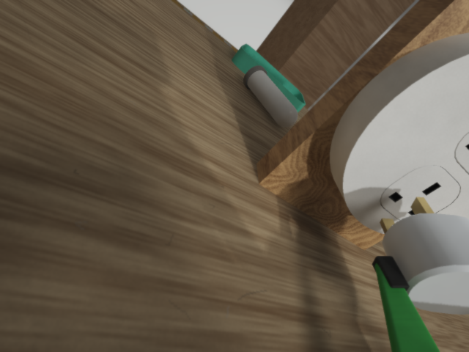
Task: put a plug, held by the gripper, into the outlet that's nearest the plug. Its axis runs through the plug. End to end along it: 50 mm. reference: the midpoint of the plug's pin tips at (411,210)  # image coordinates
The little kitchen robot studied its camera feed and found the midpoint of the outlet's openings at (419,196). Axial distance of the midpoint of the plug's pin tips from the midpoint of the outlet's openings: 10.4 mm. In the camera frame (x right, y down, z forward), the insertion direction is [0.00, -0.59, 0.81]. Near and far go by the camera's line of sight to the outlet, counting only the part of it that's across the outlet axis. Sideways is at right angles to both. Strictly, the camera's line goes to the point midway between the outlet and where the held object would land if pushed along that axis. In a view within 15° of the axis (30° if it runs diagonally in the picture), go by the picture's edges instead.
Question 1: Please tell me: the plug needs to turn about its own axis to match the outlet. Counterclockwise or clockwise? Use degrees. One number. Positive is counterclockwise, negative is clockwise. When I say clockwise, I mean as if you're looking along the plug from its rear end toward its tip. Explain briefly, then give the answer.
Across its tip, its midline runs from (385,208) to (437,213)
Matched to the outlet, that would run from (396,198) to (424,222)
So it's rolled about 38° counterclockwise
Answer: -38
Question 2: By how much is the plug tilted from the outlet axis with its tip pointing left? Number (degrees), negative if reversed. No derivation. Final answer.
-6
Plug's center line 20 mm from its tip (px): (427,238)
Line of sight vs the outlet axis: 53°
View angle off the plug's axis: 50°
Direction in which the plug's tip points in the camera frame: [0.13, -0.60, 0.79]
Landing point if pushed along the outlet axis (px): (401,198)
